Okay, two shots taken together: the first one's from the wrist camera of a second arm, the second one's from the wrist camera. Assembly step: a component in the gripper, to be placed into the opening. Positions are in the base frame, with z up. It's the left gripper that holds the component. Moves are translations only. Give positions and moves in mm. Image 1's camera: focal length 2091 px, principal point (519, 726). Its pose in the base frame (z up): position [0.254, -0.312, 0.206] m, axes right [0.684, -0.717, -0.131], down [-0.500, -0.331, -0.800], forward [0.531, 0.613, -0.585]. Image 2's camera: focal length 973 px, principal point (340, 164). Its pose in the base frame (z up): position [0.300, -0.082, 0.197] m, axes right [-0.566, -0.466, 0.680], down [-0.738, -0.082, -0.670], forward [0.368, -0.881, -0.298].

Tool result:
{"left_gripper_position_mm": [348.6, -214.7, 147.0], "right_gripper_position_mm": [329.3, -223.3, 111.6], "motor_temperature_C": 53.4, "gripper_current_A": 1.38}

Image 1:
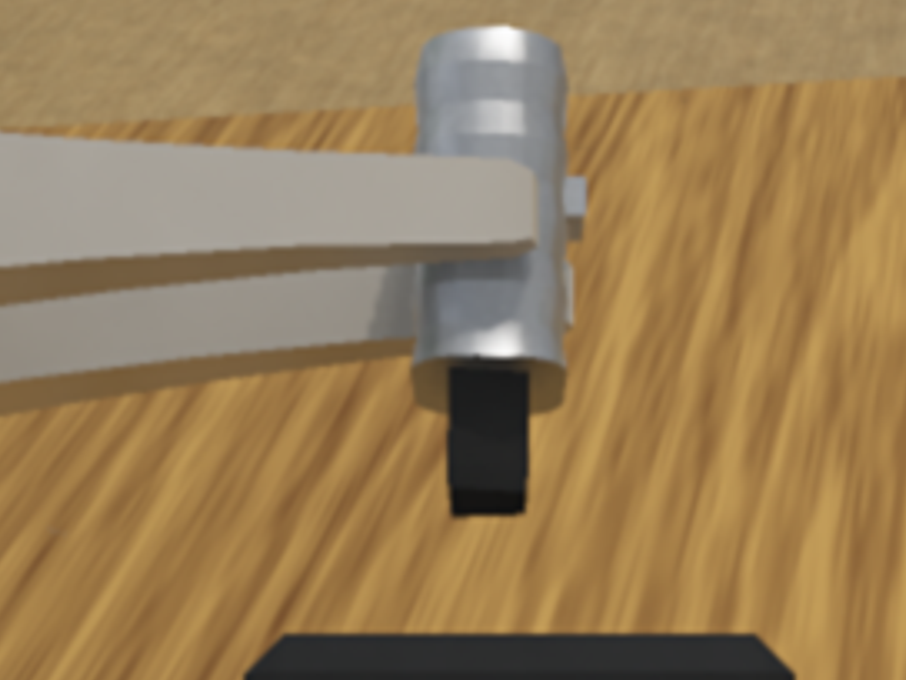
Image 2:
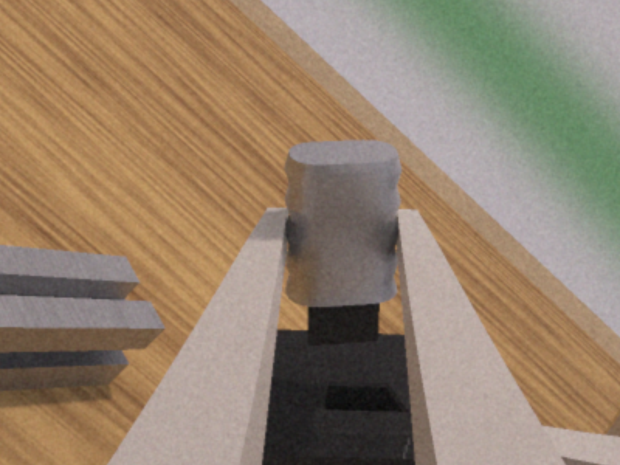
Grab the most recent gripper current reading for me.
1.38 A

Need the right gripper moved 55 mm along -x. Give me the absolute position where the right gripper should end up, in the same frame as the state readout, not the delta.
[274.3, -223.3, 111.6]
